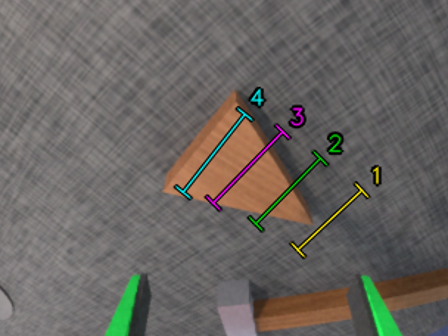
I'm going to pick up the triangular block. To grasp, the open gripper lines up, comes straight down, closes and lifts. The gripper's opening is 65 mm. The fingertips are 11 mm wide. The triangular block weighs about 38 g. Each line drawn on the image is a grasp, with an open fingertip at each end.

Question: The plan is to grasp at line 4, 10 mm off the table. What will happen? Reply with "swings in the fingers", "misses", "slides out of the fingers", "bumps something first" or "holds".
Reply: bumps something first
